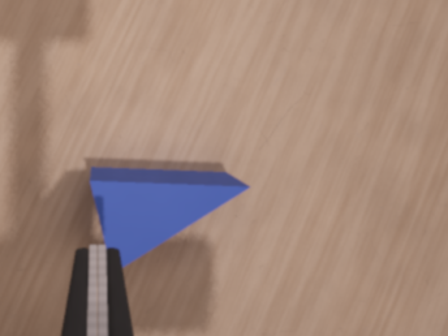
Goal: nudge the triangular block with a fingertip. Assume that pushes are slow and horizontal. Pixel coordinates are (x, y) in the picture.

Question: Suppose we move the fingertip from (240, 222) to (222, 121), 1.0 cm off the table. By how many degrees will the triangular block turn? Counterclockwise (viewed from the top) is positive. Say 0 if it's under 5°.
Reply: 31
